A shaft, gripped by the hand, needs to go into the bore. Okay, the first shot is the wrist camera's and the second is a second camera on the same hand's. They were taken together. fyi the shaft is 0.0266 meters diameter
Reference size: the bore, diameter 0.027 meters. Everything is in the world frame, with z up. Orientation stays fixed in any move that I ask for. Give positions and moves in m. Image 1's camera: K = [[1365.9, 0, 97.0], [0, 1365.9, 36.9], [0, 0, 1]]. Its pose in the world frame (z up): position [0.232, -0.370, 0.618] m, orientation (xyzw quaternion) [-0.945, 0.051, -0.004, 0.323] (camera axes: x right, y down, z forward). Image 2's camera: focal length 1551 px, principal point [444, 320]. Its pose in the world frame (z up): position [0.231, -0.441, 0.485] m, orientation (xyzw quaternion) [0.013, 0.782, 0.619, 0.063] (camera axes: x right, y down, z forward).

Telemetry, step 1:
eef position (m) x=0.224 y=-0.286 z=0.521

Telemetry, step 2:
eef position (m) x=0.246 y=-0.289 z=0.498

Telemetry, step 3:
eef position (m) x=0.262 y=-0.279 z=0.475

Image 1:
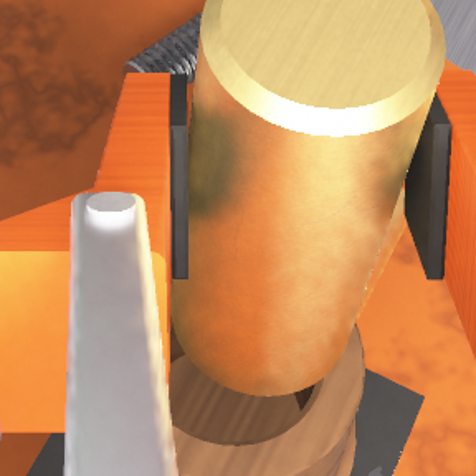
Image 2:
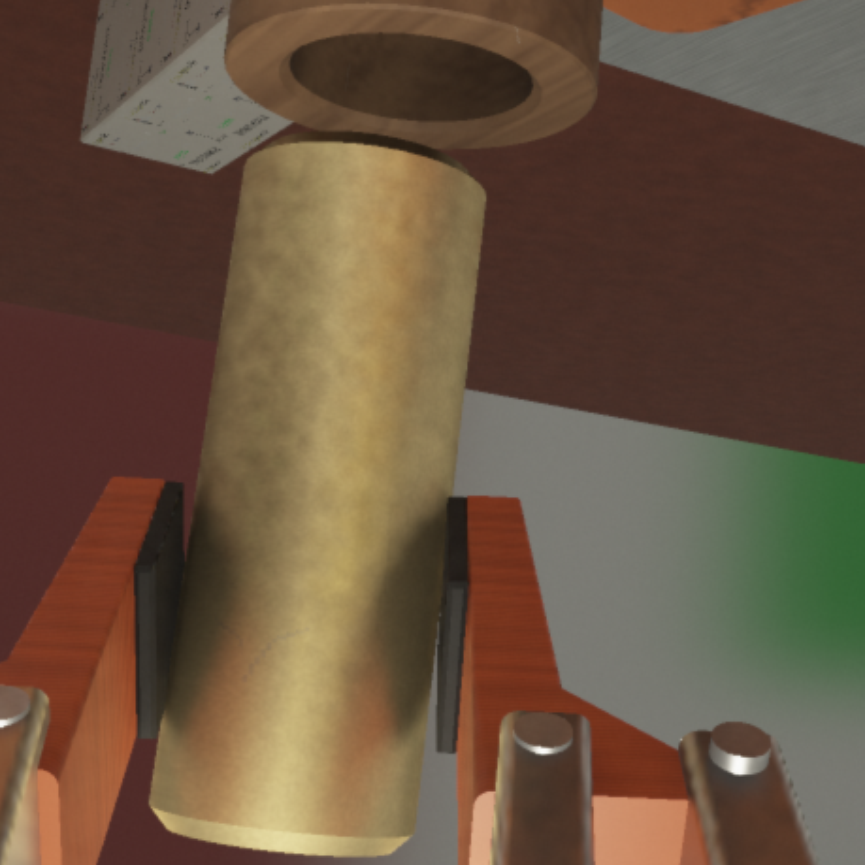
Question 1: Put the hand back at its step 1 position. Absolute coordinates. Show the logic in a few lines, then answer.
Now at x=0.262 y=-0.279 z=0.475
Move by x=-0.038 y=-0.007 z=0.046
x: 0.262 - 0.038 = 0.224
y: -0.279 - 0.007 = -0.286
z: 0.475 + 0.046 = 0.521
Answer: x=0.224 y=-0.286 z=0.521
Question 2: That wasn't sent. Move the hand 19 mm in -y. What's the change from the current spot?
x=0.000 y=-0.019 z=0.000
